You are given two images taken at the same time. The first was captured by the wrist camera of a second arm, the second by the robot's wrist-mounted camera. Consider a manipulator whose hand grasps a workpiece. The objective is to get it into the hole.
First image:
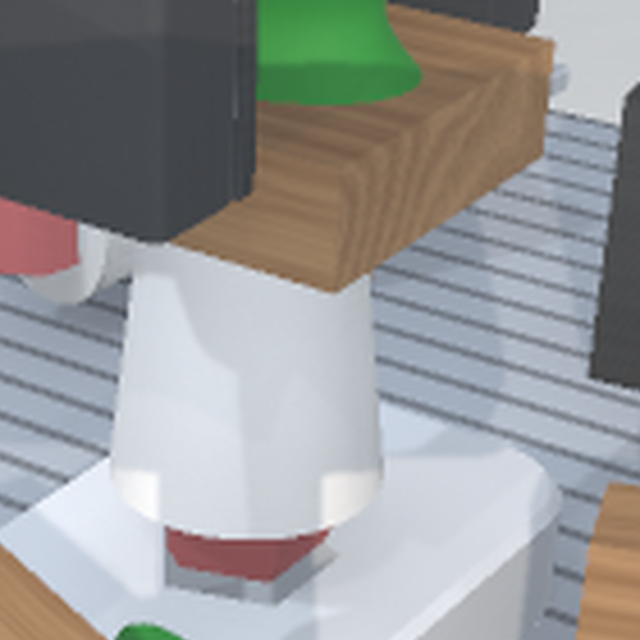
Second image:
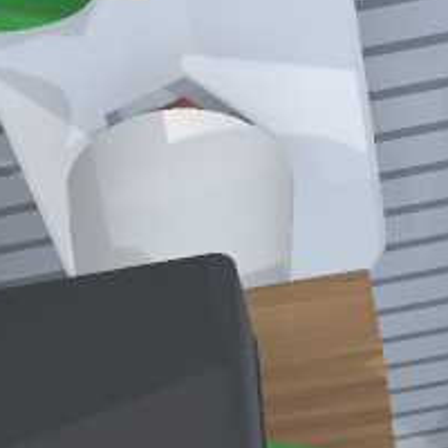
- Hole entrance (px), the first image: [243, 554]
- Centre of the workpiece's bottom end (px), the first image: [243, 541]
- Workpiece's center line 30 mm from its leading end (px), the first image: [250, 291]
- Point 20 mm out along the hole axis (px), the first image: [247, 393]
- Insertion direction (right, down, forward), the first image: [0.03, 0.79, 0.61]
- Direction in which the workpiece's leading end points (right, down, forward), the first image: [0.03, 0.79, 0.61]
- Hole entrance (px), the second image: [177, 137]
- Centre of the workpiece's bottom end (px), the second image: [177, 145]
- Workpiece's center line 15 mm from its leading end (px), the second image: [181, 225]
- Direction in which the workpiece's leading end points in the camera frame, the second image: [0.00, -0.74, 0.67]
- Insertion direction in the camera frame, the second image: [0.00, -0.74, 0.67]
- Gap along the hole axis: 1.7 mm
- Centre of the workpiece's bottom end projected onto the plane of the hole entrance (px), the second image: [177, 137]
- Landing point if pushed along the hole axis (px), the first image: [243, 554]
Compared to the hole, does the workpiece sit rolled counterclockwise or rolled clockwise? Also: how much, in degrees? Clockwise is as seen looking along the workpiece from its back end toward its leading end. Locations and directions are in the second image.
0°
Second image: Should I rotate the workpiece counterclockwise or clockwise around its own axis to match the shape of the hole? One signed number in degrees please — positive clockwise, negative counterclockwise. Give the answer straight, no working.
0
